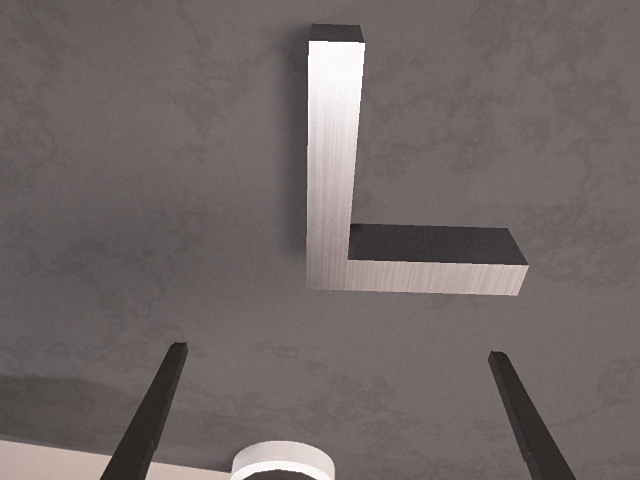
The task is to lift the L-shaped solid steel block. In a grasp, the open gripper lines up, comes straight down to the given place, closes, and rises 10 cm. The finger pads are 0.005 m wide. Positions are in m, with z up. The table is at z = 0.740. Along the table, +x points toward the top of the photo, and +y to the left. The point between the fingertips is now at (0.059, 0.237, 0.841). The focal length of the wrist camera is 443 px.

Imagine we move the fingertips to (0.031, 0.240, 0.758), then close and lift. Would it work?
No

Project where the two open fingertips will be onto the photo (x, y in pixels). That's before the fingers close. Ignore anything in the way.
(232, 255) and (424, 261)

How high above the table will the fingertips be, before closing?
0.018 m

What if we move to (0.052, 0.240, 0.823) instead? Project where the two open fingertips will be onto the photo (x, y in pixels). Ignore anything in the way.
(195, 318) and (462, 326)

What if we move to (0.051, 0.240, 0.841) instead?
(181, 360) and (474, 369)

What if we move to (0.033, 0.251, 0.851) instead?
(153, 415) and (440, 423)

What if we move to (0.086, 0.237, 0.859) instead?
(150, 329) and (533, 340)

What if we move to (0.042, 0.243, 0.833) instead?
(185, 358) and (456, 366)
